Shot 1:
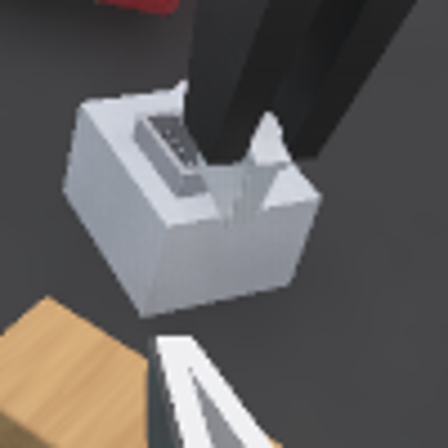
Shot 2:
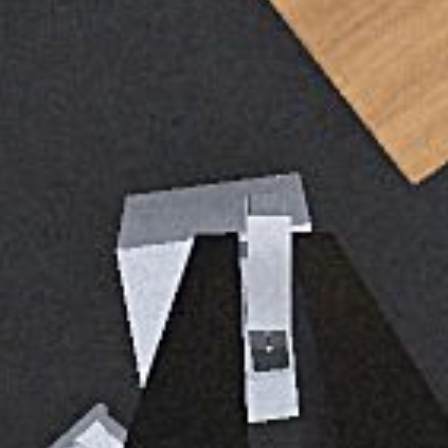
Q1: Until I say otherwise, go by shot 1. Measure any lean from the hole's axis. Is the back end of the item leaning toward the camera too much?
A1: Yes
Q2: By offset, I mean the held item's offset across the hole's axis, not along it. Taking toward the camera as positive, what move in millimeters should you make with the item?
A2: -15 mm
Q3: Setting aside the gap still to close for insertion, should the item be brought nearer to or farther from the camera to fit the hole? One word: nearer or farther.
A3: farther
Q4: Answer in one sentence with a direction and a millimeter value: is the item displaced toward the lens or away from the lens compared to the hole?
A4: It is displaced 15 mm toward the lens.
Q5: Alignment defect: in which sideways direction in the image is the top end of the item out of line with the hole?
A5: Right
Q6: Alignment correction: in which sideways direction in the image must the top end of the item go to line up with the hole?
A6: Left
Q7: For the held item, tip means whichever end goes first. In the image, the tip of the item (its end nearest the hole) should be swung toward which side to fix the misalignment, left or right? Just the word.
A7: right
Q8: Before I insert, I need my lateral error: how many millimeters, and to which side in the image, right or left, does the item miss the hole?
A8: 10 mm, right
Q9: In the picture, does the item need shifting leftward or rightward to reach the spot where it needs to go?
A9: It needs shifting leftward.
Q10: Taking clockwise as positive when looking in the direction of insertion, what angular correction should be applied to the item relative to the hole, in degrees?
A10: -8°
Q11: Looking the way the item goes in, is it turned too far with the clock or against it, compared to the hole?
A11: With it
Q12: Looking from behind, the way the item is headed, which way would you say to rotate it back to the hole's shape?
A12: Counterclockwise.
